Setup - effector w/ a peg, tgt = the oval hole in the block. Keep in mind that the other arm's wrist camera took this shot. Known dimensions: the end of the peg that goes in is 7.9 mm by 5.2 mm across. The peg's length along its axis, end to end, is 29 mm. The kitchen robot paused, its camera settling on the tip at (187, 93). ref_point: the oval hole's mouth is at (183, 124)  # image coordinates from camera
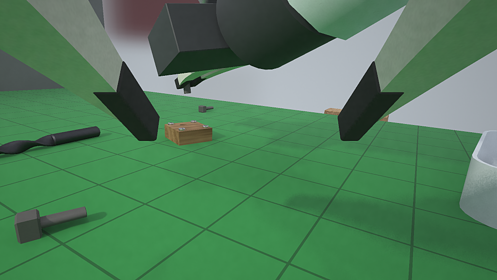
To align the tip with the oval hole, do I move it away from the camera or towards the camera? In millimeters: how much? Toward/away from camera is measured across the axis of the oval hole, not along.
Hard to tell from this view: somewhere between 6 mm towards and 17 mm away. I'd look again from closer, or from another side.

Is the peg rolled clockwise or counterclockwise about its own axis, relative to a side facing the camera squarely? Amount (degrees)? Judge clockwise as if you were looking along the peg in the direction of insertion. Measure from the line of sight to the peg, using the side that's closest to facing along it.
Can't tell exactly from this view: somewhere between 13.0° clockwise and 49.0° counterclockwise. I'd look again from closer, or from another side.

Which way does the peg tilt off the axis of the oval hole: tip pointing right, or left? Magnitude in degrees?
Unclear from this view: probably between 1.0° right and 32.0° right. I'd look again from closer, or from another side.

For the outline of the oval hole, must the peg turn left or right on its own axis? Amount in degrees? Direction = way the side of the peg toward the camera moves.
Can't tell exactly from this view: somewhere between 41.0° left and 22.0° right. A closer look or another angle would help.

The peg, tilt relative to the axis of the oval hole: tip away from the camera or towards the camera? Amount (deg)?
Hard to tell from this view: somewhere between 14.0° towards and 22.0° away. A closer look or another angle would help.

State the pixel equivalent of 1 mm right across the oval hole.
0.9

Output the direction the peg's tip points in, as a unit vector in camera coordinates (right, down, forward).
[0.08, 0.97, 0.22]

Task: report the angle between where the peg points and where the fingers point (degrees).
76.4°

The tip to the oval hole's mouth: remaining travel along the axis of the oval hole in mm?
37 mm

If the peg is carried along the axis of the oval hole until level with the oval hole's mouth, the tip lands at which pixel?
(188, 127)

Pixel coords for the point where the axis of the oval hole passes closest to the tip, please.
(182, 92)
